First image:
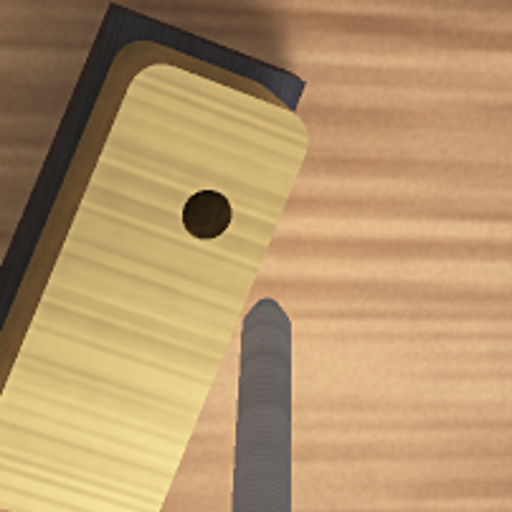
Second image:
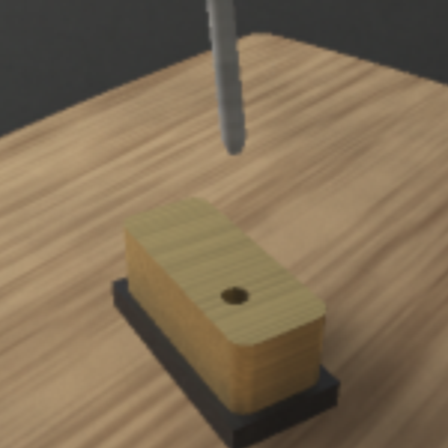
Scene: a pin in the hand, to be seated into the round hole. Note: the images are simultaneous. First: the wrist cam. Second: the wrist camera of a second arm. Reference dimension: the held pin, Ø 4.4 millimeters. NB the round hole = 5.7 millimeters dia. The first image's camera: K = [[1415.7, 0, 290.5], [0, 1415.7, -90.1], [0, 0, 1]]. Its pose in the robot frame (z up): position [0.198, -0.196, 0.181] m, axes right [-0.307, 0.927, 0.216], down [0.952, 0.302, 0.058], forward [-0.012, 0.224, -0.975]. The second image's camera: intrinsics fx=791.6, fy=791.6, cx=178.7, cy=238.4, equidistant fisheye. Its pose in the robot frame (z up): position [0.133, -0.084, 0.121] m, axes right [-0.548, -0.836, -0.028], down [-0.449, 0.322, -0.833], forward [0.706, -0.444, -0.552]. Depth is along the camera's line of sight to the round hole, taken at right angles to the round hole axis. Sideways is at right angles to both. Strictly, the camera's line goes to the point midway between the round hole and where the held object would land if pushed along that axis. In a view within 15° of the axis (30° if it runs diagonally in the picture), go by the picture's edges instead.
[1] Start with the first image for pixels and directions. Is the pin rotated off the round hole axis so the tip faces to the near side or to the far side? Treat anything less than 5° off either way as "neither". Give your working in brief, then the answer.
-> Tip at (267, 309)
20 mm back along its center line: (262, 461)
If it were straight, that would be at (319, 396)
The difference has a component of 30.9 px to the far side
At about 12.15 px/mm, that's 30.9 / 12.15 = 2.5 mm
Its tail end leans asin(2.5 / 20) = 7° that way, so its tip points to the near side
Answer: Near side

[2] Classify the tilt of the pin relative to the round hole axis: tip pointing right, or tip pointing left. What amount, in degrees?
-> 18° right

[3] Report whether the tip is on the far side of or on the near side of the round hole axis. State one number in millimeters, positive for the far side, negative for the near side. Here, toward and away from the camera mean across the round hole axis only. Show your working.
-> The first image: tip at (267, 309), round hole at (207, 214)
The second image: tip at (235, 153), round hole at (235, 295)
Let g be the gap along the axis, d the offset away from the first image's camera, and s the offset to the right in the first image
s ≈ 0.3 mm
In the first image it looks 10.1 mm out along the axis: 0.31 g + 0.95 d = 10.1
In the second image it looks 24.9 mm out along the axis: 0.79 g + 0.05 d - 0.61 s = 24.9
Solving: g = 31.7 mm, d = 0.3 mm
Answer: 0.3

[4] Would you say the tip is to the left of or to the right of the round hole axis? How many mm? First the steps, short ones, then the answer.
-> Tip at (267, 309), round hole at (207, 214)
Gap along the axis ≈ 31.7 mm
Pushed straight in, it lands at (210, 215)
Its miss has a component of 2.7 px right
Scale that way ≈ 9.01 px/mm
Offset = 2.7 / 9.01 = 0.3 mm
Answer: 0.3 mm right
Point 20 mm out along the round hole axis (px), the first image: (239, 269)
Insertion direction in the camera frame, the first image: [-0.22, -0.06, 0.97]
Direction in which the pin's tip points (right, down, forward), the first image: [0.00, -0.32, 0.95]
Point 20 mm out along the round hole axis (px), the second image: (236, 209)
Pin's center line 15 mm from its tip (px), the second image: (227, 68)
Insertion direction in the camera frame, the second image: [0.03, 0.83, 0.55]
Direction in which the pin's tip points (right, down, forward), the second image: [0.10, 0.96, 0.24]
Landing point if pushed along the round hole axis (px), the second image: (233, 296)

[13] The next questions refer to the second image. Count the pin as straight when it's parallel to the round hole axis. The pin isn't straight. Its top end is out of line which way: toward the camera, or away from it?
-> away
